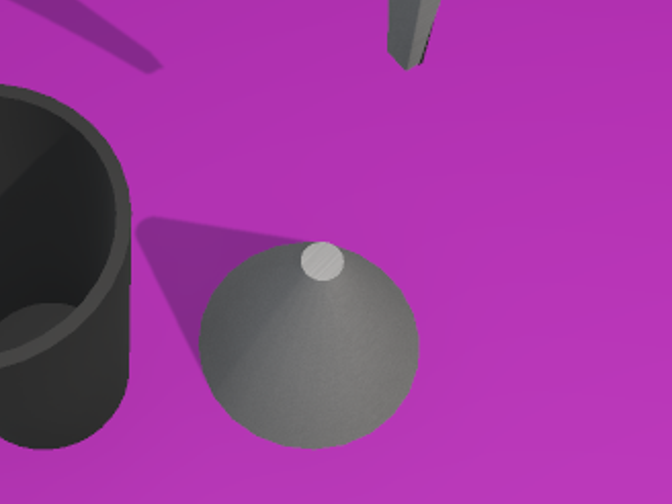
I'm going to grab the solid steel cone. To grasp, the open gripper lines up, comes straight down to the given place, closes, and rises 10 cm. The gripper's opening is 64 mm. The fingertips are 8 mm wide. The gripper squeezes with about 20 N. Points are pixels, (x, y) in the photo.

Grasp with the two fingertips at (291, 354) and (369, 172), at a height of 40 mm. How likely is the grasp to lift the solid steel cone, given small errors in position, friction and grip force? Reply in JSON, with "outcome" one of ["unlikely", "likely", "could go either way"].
{"outcome": "could go either way"}
